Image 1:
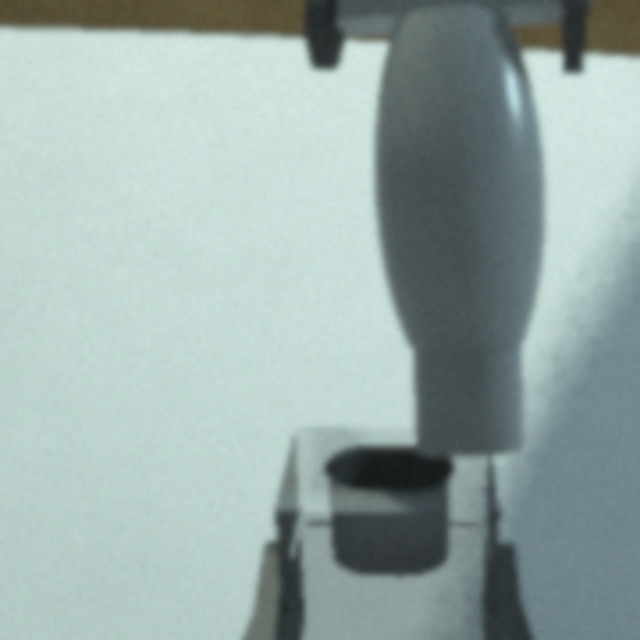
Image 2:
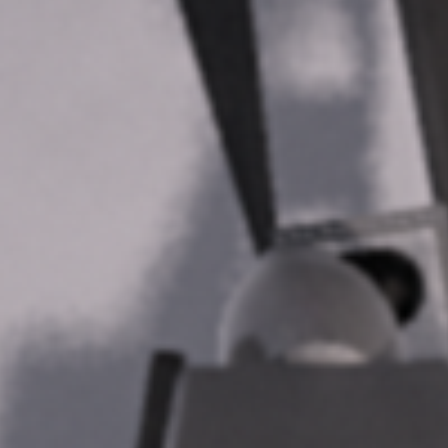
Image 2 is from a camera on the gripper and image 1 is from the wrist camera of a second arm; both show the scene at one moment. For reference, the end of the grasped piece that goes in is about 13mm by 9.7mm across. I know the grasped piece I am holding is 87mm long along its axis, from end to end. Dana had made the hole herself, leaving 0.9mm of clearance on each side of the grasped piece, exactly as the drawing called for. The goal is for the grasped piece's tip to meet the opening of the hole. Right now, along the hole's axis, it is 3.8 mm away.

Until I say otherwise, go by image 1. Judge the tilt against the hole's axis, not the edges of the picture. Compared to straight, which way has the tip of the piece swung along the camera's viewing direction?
Toward the camera
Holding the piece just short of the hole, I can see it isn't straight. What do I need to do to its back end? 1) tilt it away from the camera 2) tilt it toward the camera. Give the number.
2
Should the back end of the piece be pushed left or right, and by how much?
Right, 3°
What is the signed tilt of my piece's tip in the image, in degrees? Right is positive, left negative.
3°
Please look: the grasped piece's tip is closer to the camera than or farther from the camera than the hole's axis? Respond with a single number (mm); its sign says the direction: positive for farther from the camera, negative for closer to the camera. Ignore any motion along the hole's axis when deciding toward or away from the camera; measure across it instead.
-2.8
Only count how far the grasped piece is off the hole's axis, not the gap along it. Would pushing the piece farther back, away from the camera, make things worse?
No
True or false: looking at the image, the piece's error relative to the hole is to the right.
True
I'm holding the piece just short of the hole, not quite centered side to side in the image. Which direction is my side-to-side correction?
Leftward.
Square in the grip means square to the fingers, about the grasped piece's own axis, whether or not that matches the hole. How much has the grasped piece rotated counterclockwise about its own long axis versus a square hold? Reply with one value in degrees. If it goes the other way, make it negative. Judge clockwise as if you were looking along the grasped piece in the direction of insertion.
-1
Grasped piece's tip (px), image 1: (470, 450)
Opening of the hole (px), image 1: (389, 466)
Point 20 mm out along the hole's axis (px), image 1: (387, 312)
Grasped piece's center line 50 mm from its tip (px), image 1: (452, 33)
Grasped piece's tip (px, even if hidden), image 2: (297, 278)
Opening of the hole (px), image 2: (369, 291)
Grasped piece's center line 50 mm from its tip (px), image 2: (317, 396)
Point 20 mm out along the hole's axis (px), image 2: (371, 282)
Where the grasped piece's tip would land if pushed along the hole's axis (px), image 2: (299, 280)
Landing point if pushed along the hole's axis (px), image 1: (470, 478)
